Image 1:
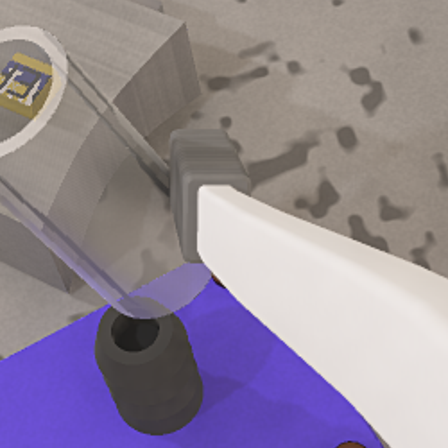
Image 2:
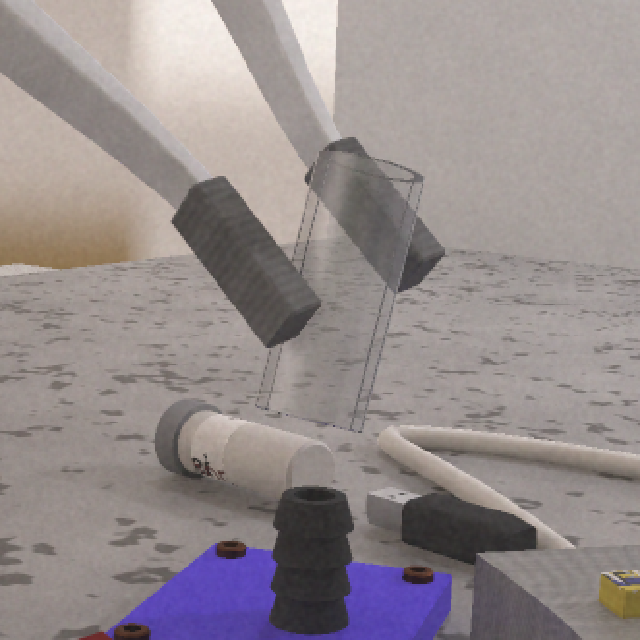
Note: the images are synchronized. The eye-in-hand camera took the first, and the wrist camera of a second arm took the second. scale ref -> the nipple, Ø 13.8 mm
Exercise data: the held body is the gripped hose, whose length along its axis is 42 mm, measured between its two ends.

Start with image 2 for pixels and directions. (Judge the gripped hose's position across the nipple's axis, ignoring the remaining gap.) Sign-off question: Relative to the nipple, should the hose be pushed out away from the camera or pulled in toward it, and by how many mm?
Out away from the camera, 6.4 mm
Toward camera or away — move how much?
6.4 mm away from the camera.
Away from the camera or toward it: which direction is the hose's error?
Toward the camera.
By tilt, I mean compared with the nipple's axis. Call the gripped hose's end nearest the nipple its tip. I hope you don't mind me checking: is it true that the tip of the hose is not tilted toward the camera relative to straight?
No
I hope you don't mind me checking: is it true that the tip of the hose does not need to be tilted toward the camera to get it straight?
Yes
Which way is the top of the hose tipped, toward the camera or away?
away
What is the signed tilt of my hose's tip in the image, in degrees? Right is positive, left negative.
-12°
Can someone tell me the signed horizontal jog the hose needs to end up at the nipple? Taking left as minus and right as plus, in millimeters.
+1.6 mm
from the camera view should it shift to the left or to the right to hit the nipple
to the right
